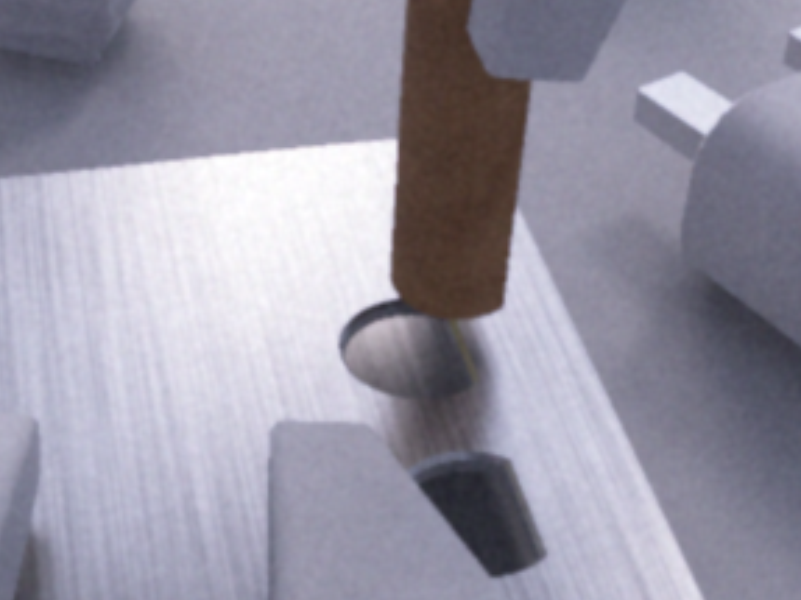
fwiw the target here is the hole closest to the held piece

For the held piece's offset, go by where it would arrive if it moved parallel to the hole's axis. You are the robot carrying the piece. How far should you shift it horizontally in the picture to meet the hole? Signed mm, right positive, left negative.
-2.8 mm
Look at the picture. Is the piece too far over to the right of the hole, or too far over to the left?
right
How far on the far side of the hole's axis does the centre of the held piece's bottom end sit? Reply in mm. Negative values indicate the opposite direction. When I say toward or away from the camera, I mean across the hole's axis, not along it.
5.7
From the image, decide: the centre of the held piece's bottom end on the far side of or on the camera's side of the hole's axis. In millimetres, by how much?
5.7 mm to the far side
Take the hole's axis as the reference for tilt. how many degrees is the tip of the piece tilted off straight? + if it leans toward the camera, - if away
-3°
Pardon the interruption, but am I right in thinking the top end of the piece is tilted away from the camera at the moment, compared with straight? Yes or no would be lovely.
No
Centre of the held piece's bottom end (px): [454, 275]
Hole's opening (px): [416, 346]
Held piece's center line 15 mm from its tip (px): [467, 136]
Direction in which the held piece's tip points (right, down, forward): [0.00, 0.75, 0.66]
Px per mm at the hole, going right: 11.7
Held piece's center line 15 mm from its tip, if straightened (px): [465, 131]
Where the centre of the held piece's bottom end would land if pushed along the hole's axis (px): [451, 307]
